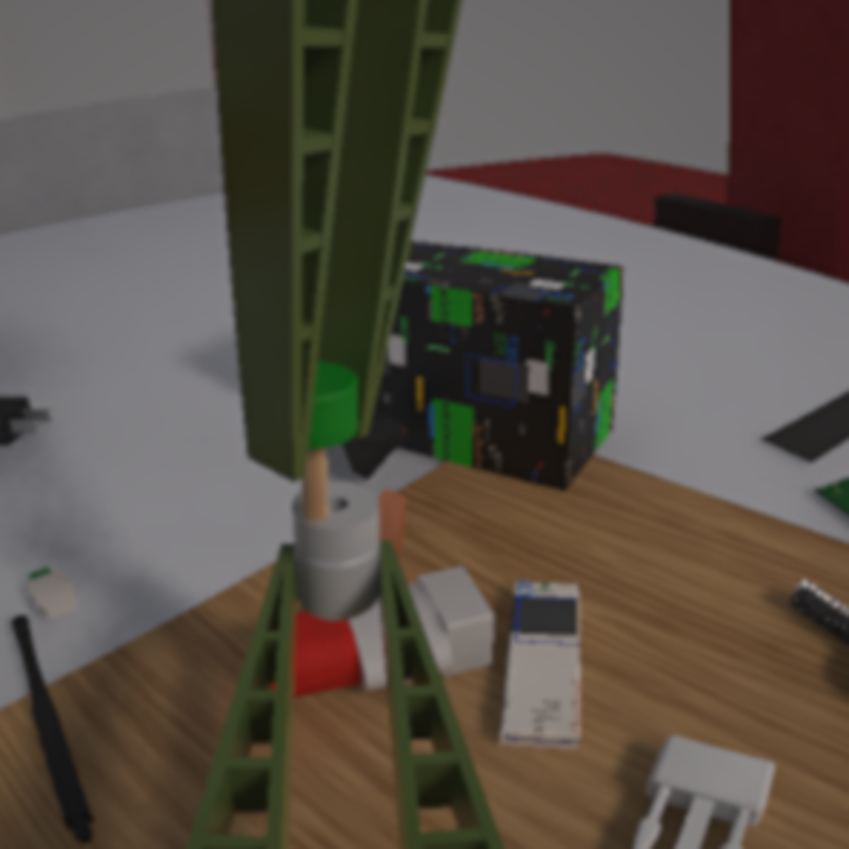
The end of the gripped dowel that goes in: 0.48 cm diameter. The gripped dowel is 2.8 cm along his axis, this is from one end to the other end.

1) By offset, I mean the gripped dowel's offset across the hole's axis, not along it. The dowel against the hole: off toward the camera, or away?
toward the camera
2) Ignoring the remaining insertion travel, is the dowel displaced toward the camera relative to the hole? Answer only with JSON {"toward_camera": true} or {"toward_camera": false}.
{"toward_camera": true}
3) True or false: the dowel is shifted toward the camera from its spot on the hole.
True
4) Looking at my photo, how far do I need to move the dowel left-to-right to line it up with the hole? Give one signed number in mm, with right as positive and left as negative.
+3.8 mm
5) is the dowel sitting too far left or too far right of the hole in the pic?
too far left
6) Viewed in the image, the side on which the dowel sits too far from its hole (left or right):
Left
